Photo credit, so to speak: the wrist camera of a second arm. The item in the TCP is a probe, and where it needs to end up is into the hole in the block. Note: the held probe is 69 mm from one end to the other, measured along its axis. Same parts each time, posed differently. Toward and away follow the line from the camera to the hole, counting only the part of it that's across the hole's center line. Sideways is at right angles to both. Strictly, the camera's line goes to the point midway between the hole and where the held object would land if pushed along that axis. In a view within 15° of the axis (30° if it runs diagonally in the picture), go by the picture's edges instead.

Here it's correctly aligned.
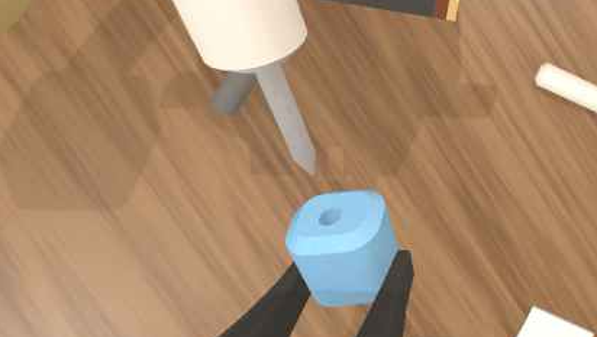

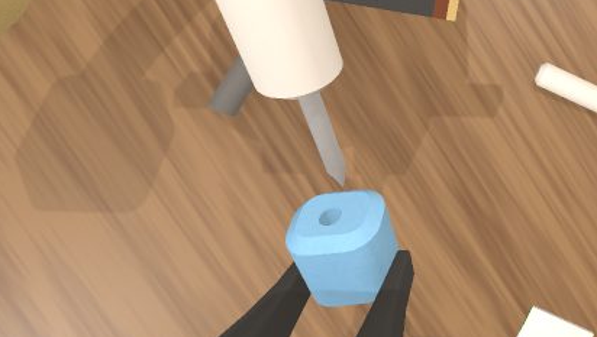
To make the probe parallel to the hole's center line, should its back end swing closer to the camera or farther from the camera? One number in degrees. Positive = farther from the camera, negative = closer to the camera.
0
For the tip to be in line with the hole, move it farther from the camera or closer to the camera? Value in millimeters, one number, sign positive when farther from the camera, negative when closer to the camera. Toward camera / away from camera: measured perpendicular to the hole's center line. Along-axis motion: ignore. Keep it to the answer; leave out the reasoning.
-5
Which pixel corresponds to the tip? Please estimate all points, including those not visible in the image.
[342, 184]

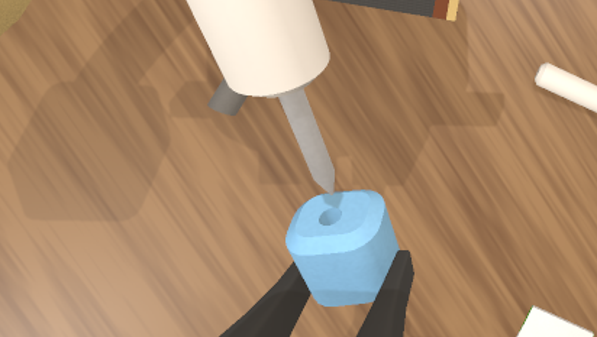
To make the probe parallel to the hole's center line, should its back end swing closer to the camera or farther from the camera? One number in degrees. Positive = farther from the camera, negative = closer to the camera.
0
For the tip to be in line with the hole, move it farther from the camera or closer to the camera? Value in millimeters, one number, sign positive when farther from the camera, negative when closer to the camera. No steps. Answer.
3
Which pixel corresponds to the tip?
[332, 194]
